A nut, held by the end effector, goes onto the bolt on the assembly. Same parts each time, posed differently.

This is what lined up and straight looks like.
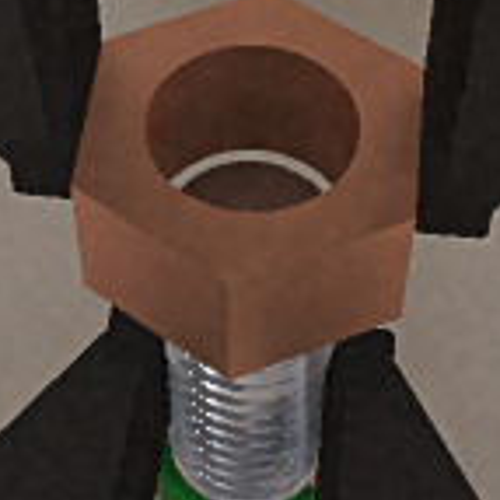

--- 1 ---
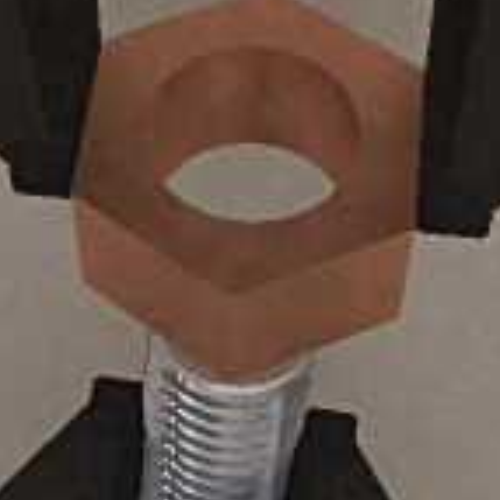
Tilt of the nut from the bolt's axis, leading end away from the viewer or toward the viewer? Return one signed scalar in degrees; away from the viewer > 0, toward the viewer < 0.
6
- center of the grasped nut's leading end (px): [249, 224]
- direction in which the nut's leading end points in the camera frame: [0.03, 0.61, 0.80]

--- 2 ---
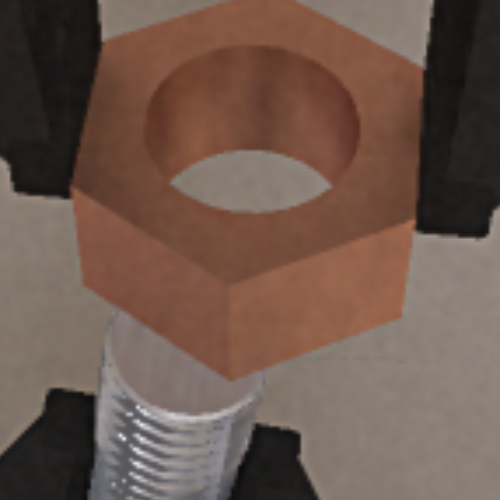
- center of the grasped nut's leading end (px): [250, 228]
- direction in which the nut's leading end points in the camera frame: [0.04, 0.65, 0.76]

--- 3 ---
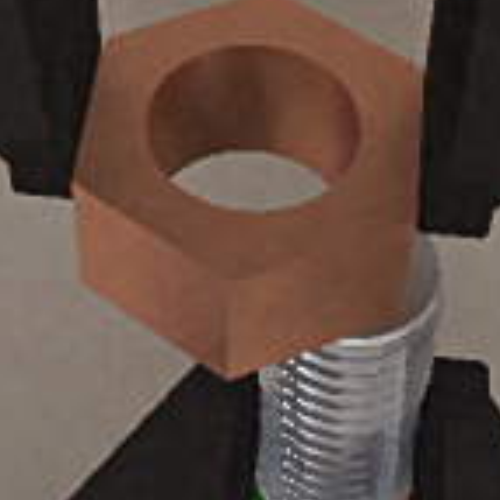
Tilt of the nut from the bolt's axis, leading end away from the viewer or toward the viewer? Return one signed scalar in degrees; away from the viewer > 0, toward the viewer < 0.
-1
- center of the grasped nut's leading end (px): [247, 228]
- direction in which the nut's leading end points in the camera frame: [0.02, 0.66, 0.75]

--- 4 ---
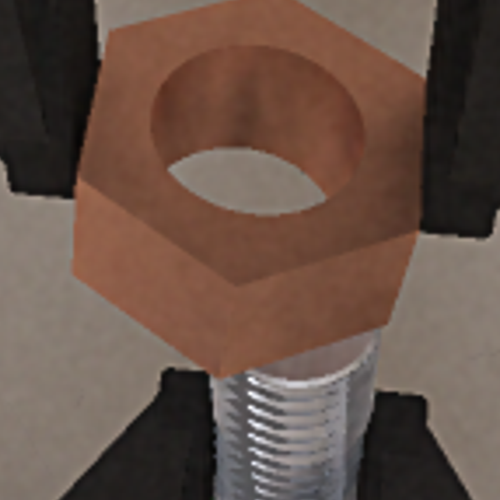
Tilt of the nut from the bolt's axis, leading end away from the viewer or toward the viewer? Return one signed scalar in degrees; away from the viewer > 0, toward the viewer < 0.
0
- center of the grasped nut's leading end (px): [239, 227]
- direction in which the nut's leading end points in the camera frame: [-0.07, 0.64, 0.77]

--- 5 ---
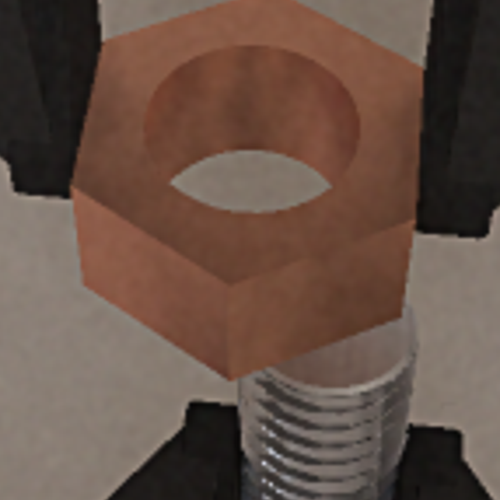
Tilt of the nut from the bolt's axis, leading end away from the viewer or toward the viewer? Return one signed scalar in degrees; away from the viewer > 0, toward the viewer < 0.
7
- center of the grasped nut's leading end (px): [250, 228]
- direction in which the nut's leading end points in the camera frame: [0.04, 0.65, 0.76]

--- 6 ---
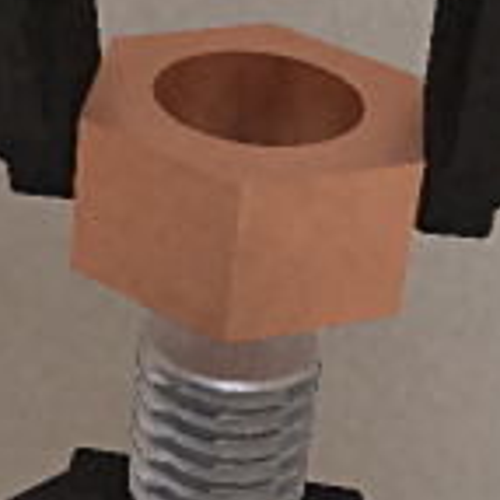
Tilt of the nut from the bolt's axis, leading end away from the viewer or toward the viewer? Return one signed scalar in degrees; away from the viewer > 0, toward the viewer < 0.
0
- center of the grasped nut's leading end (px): [240, 245]
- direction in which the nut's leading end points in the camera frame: [-0.08, 0.90, 0.44]

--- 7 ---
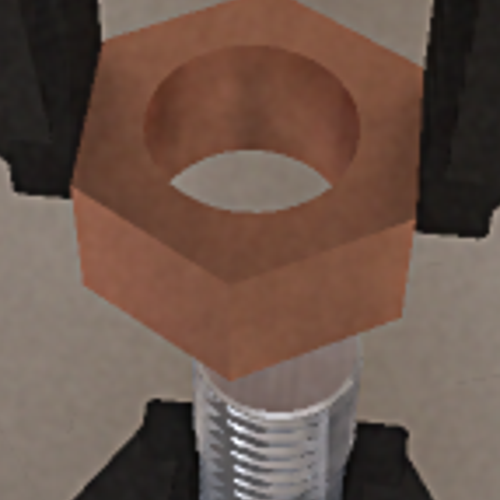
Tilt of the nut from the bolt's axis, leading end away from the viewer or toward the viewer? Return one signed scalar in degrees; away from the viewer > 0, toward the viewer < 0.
0
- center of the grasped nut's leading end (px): [250, 228]
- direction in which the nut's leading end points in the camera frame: [0.04, 0.65, 0.76]
